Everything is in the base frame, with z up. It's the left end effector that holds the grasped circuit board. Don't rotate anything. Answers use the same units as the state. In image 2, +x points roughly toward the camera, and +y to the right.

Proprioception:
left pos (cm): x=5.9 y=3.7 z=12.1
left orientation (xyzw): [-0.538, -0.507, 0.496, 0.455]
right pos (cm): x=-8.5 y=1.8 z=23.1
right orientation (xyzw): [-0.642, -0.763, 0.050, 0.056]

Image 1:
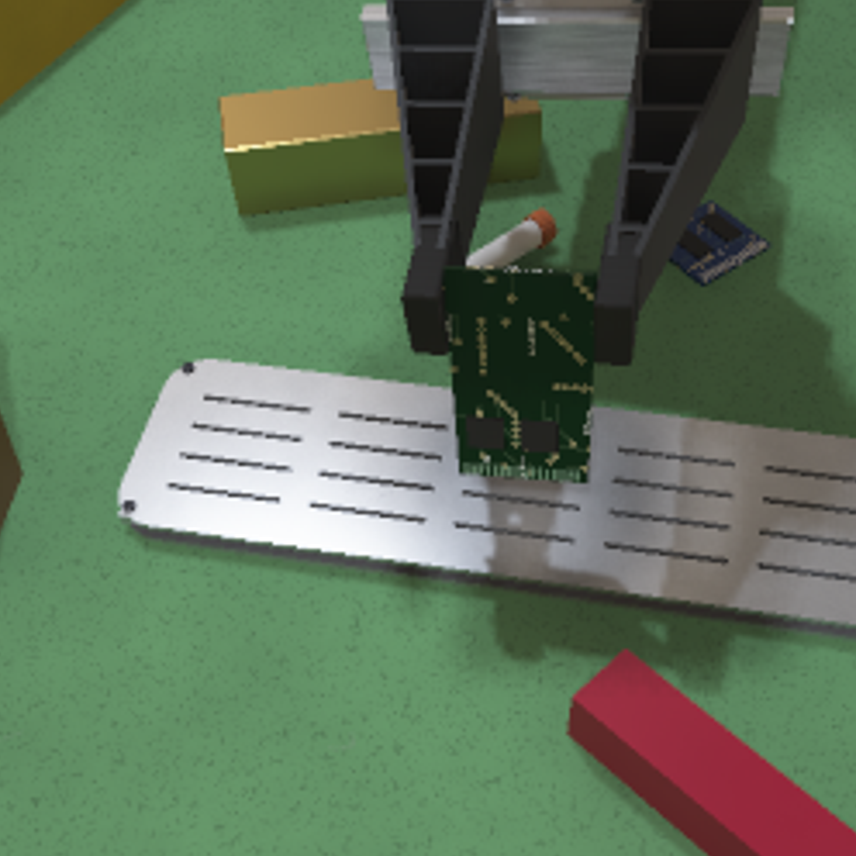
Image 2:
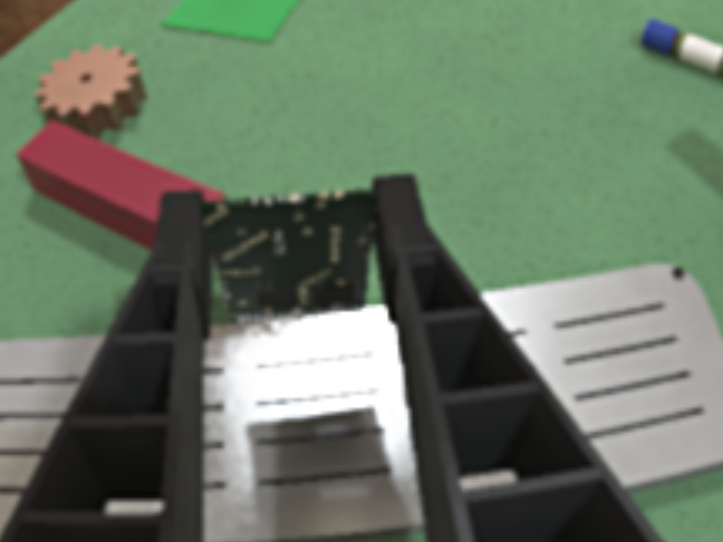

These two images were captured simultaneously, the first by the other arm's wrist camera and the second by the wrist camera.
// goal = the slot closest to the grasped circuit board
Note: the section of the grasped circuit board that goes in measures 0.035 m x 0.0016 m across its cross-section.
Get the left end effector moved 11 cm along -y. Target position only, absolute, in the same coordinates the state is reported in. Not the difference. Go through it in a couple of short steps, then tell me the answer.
Now at x=5.9 y=3.7 z=12.1
Move by x=0.0 y=-11.0 z=0.0
x: 5.9 + 0.0 = 5.9
y: 3.7 - 11.0 = -7.3
z: 12.1 + 0.0 = 12.1
Answer: x=5.9 y=-7.3 z=12.1
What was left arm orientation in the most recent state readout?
[-0.538, -0.507, 0.496, 0.455]
